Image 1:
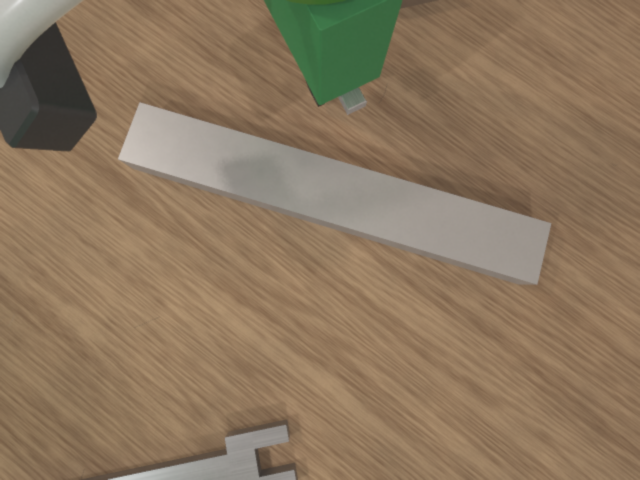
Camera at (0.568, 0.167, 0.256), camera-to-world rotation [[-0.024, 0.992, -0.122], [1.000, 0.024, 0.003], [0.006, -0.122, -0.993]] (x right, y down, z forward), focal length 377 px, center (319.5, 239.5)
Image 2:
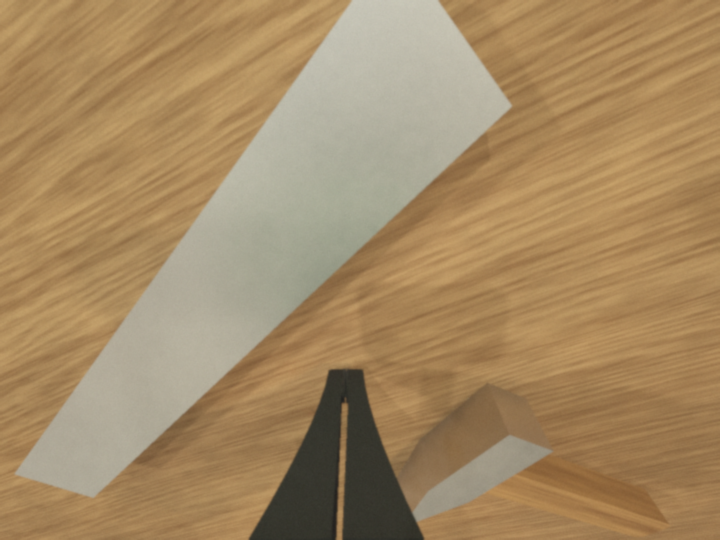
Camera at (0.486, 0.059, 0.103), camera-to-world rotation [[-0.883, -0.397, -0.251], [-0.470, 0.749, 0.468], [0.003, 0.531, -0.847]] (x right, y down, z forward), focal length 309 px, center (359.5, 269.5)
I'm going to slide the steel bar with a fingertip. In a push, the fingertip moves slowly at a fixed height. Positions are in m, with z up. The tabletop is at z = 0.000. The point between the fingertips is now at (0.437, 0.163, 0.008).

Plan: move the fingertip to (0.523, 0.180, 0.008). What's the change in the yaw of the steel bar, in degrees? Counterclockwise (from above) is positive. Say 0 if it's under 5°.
0

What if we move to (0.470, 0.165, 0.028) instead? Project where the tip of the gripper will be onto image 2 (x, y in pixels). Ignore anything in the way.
(265, 390)
